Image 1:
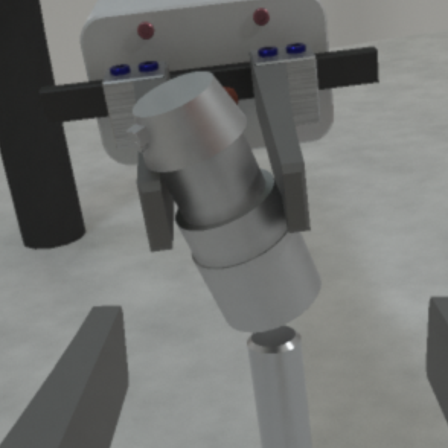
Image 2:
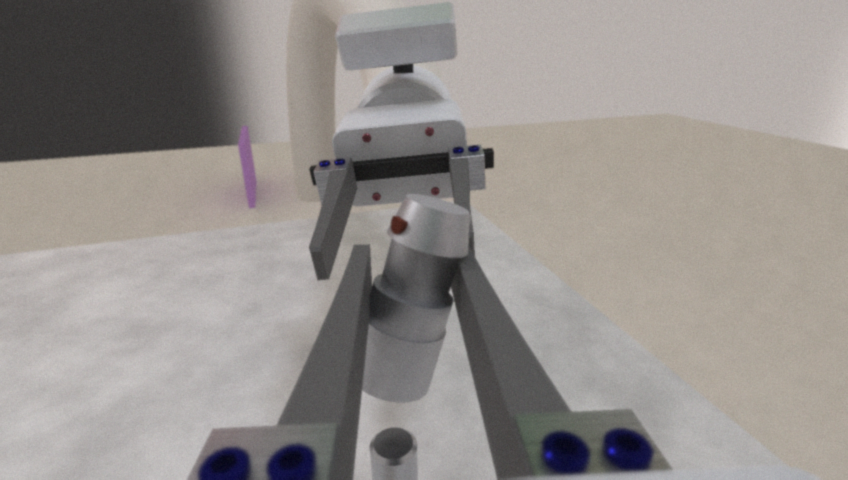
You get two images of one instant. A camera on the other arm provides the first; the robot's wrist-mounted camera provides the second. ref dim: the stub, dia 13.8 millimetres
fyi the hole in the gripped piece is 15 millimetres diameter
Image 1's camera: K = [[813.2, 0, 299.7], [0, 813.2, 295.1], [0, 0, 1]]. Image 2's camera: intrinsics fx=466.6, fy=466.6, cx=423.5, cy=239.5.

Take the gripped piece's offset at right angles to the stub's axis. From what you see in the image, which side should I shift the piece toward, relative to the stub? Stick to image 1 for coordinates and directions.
The left
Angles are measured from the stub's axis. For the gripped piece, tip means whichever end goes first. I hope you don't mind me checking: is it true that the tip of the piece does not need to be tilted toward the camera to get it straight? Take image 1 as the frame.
No
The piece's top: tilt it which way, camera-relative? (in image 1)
Away from the camera.
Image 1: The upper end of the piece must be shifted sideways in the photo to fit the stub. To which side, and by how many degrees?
Right, 16°
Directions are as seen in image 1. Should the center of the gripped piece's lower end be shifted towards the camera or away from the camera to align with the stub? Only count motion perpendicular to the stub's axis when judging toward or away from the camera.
Away
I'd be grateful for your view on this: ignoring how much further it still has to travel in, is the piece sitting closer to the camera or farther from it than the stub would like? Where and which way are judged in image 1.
closer
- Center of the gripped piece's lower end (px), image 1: (272, 297)
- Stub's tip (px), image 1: (273, 335)
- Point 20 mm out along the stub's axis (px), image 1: (264, 263)
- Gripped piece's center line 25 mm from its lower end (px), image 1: (230, 210)
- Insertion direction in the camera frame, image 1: [0.09, 0.89, 0.44]
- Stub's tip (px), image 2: (393, 442)
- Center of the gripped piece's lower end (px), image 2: (389, 377)
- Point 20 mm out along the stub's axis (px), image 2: (390, 388)
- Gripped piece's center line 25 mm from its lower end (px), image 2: (410, 300)
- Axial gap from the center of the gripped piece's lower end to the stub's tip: 15.4 mm
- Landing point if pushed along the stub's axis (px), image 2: (391, 416)
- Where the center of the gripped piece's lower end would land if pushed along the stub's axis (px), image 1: (279, 354)
